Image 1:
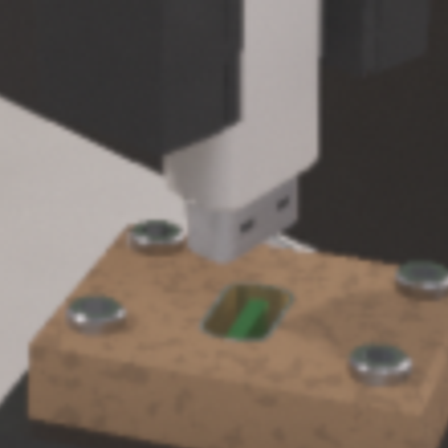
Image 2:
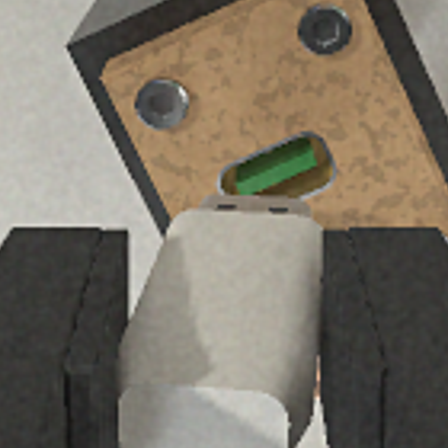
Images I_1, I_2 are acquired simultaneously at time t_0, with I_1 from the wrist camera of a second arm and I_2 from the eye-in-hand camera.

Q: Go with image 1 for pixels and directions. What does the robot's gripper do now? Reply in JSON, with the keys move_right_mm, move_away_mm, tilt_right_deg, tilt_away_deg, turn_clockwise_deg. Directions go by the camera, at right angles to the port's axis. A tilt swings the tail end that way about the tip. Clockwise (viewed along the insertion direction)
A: {"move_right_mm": 0.8, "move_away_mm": 3.0, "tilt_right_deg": 2, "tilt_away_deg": 9, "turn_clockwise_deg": -25}
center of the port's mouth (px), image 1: (247, 312)
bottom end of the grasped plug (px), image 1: (242, 232)
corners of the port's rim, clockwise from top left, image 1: (233, 281), (294, 292), (261, 343), (197, 332)
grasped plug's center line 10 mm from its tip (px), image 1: (241, 149)
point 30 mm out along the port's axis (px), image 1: (255, 45)
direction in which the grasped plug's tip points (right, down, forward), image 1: [0.06, 0.89, 0.46]
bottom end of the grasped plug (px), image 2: (255, 221)
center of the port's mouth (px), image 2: (276, 177)
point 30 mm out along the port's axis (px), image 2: (292, 286)
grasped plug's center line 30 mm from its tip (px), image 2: (215, 380)
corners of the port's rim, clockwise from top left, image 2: (214, 174), (315, 129), (338, 179), (238, 224)
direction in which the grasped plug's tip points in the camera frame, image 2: [0.14, -0.24, 0.96]
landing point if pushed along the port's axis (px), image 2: (253, 187)
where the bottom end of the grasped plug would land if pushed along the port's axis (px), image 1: (239, 324)
